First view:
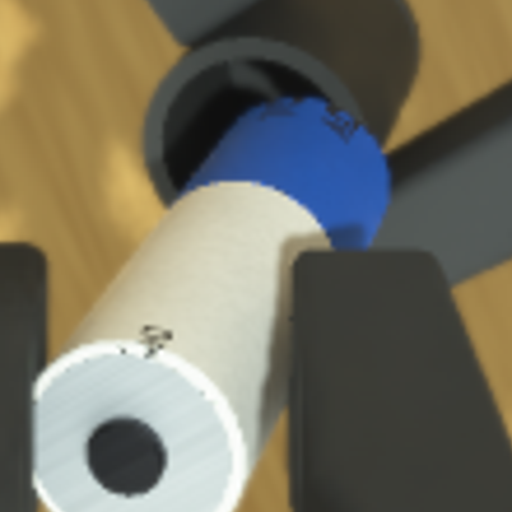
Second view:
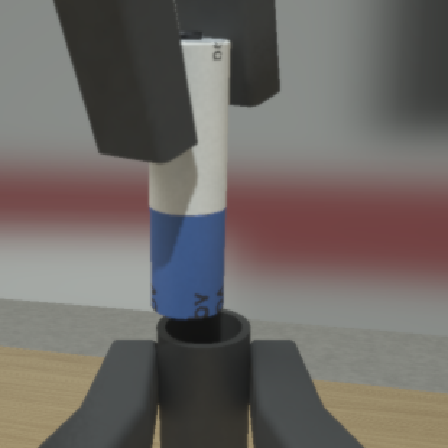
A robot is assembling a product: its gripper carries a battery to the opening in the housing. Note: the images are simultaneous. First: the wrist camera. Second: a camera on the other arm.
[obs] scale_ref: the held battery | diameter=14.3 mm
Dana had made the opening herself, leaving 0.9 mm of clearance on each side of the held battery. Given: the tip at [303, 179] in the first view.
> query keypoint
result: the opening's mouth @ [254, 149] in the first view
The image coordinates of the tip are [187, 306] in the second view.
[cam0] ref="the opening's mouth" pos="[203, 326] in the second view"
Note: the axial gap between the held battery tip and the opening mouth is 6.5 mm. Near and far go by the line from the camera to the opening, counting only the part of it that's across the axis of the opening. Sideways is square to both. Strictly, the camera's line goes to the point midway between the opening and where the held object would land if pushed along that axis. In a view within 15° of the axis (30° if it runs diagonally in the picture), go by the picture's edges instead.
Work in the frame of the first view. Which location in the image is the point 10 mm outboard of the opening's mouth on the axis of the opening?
[229, 189]

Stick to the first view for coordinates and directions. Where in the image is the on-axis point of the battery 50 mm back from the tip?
[129, 452]

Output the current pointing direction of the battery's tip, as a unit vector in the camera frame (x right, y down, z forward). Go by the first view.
[0.25, -0.28, 0.93]

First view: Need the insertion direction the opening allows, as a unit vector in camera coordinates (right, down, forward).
[0.22, -0.28, 0.93]

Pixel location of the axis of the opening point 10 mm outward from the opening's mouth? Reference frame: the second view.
[203, 281]

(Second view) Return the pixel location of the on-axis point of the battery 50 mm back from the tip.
[188, 39]

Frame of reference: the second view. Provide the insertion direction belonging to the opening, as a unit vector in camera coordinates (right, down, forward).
[0.00, 0.92, 0.39]

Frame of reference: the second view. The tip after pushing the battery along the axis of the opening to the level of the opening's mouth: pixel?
[187, 335]

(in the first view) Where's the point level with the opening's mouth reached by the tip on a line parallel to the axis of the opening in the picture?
[317, 153]

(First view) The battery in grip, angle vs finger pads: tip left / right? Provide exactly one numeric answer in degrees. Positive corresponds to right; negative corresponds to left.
14

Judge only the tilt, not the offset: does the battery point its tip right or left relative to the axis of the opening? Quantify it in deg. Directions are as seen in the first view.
right, 1 deg

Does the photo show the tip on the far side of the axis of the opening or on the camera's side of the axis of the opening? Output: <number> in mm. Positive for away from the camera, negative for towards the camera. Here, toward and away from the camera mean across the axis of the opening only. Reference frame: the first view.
-2.6

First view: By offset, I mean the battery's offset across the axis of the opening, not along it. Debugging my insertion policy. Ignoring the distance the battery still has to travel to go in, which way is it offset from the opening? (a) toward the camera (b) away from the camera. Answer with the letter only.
a

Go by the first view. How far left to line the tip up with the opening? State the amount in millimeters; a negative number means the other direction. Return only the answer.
4.7

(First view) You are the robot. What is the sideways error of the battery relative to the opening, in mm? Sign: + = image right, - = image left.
+4.7 mm

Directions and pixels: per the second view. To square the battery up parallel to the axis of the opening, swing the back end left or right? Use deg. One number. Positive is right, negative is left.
-1

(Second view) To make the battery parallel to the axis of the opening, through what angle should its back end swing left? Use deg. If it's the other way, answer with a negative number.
1
